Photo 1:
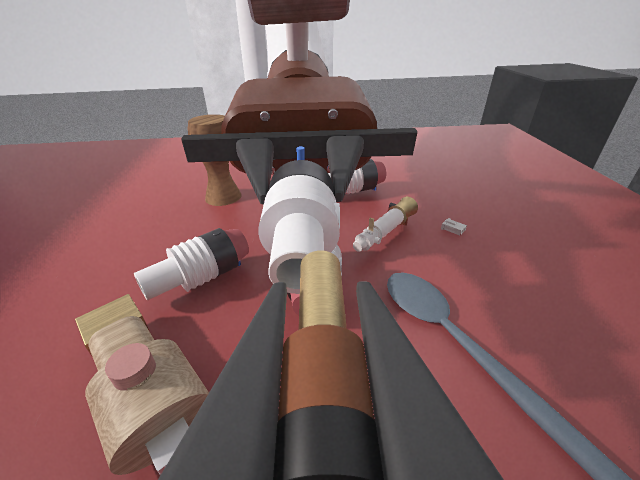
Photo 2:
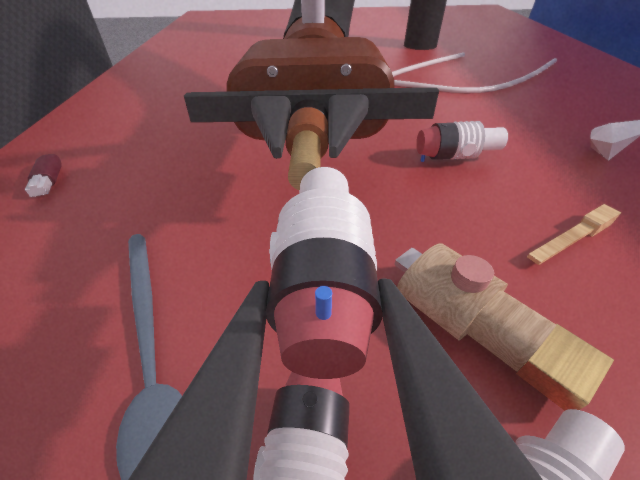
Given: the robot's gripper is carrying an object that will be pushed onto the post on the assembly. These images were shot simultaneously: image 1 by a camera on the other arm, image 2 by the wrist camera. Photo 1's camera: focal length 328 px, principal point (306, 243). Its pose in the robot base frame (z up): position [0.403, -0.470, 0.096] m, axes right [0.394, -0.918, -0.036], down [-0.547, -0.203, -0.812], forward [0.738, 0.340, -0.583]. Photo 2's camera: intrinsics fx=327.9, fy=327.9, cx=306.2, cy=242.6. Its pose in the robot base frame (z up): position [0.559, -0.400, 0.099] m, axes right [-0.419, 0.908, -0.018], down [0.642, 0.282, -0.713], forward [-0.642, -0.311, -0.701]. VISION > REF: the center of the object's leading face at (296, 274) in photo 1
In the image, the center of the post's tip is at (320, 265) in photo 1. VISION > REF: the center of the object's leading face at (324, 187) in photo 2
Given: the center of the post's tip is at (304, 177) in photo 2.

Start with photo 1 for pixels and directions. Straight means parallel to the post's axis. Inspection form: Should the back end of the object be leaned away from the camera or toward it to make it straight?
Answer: The back end should be leaned 3° toward the camera.
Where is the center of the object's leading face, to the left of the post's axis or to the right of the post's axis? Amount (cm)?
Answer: left, 0.69 cm
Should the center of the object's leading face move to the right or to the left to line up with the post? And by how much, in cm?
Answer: right, 0.69 cm
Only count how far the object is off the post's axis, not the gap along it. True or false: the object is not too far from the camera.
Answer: False
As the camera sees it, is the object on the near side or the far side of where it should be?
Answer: the far side
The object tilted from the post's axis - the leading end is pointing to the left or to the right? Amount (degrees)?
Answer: 0°
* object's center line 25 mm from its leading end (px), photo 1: (299, 227)
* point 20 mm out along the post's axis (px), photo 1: (318, 224)
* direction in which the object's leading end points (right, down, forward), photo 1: [-0.01, 0.59, -0.80]
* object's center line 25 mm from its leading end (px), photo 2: (323, 235)
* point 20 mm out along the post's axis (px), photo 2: (301, 210)
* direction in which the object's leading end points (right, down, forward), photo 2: [0.04, -0.69, 0.72]
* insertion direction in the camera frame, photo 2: [0.04, -0.66, 0.75]
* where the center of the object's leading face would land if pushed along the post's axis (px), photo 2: (324, 186)
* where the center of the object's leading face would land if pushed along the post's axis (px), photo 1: (296, 275)
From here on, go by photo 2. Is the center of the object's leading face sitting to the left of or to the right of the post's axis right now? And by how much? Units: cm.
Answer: right, 0.72 cm
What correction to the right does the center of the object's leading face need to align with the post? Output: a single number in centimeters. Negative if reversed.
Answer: -0.72
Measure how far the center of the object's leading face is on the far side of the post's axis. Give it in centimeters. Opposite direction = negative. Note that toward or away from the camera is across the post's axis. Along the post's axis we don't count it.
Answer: 0.36
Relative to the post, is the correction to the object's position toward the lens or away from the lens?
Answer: Toward the lens
